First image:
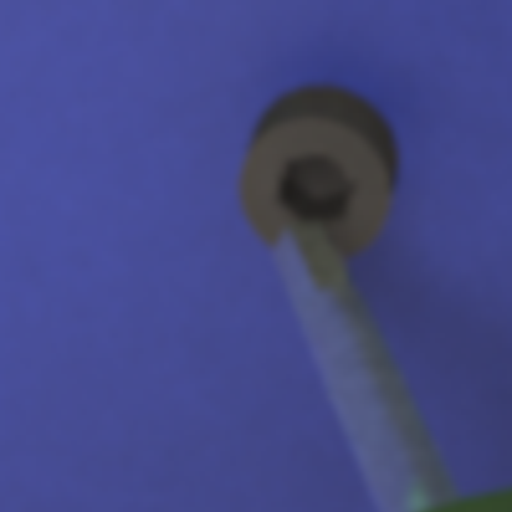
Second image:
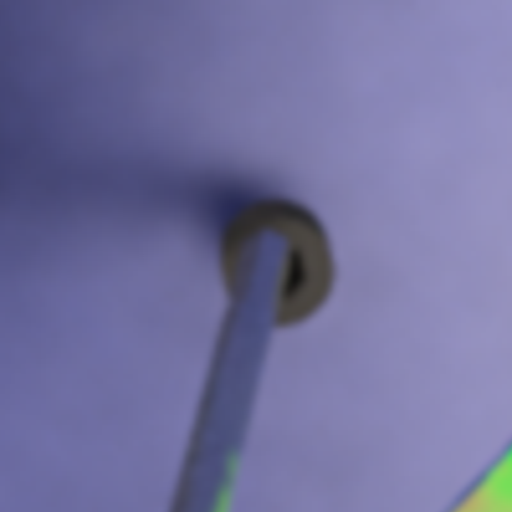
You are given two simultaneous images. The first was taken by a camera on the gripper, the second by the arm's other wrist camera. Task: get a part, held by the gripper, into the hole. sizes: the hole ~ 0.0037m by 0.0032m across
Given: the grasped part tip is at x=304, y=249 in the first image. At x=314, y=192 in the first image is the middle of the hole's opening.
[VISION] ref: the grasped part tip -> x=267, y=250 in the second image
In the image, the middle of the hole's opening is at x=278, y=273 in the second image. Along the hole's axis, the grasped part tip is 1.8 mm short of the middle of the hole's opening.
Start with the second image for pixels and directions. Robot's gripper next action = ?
Swing the part's back end 12 deg to the right and 8 deg nearer to the camera, pivoting on its tip. Turn it 14 deg anticlockwise, as seen from its back end. Shift the part 2.2 mm further from the camera. Then guide it straight in.
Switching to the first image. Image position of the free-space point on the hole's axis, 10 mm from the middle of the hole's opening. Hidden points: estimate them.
x=292, y=271
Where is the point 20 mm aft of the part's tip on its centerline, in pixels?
x=372, y=399
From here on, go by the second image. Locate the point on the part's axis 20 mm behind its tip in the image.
x=226, y=403
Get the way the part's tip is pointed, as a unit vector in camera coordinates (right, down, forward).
[0.18, -0.60, 0.78]
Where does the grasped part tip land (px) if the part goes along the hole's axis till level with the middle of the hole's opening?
x=265, y=242
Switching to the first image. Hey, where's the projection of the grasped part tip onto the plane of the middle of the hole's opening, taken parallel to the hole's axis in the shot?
x=308, y=235
